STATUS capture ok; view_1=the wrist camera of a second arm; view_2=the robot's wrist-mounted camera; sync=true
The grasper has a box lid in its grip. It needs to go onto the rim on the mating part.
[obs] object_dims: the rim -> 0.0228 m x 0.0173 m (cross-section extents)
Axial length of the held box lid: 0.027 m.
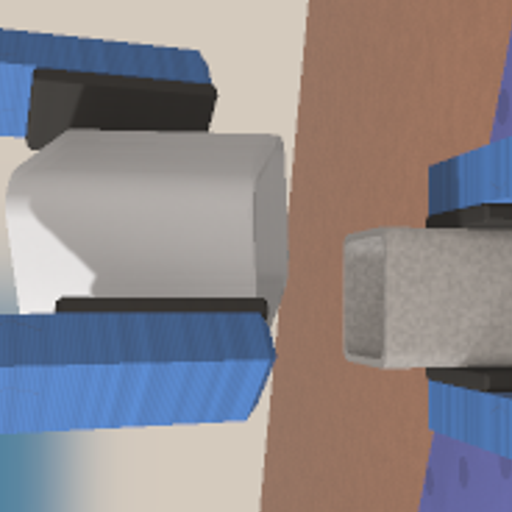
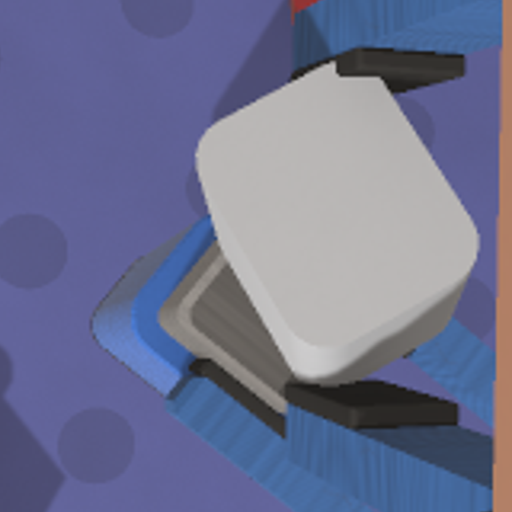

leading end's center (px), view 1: [272, 237]
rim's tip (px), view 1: [363, 297]
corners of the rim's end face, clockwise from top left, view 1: [343, 235], [386, 225], [386, 370], [343, 359]
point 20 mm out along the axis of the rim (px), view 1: [204, 297]
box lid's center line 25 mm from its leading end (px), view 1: [70, 233]
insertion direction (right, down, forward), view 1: [0.93, 0.00, 0.36]
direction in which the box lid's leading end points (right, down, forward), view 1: [1.00, 0.02, 0.05]
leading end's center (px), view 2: [334, 269]
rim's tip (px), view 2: [278, 319]
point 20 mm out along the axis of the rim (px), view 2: [313, 317]
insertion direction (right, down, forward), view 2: [-0.26, 0.06, 0.96]
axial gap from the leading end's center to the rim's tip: 11.6 mm
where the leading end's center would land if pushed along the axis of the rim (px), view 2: [313, 273]
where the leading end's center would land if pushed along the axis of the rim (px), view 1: [362, 238]

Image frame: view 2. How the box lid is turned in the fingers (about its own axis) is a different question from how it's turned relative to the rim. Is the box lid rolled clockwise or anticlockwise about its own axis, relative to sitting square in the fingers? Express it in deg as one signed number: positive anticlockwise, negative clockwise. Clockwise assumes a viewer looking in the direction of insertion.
31

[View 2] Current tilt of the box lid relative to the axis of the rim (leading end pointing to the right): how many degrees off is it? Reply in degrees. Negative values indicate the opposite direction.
14

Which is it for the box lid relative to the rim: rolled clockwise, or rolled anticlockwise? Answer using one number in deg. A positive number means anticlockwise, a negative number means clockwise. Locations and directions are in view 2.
-23

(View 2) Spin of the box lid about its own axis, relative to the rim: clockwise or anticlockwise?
clockwise

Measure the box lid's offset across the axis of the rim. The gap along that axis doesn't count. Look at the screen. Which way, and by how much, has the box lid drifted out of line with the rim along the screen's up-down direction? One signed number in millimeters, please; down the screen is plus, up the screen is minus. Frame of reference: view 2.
-6.1 mm

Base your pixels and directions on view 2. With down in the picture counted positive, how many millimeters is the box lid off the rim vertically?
-6.1 mm

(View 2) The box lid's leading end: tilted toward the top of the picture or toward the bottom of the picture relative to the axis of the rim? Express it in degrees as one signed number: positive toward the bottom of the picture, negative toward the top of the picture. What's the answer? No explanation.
12

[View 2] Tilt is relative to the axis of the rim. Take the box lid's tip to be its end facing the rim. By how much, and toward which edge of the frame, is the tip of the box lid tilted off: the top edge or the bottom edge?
12° toward the bottom edge

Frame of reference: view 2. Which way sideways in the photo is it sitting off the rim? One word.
right

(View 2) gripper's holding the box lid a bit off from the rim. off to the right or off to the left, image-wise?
to the right

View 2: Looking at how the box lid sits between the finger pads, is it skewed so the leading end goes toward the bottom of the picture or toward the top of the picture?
down

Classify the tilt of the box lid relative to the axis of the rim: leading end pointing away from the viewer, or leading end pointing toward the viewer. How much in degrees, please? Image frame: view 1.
toward, 18°
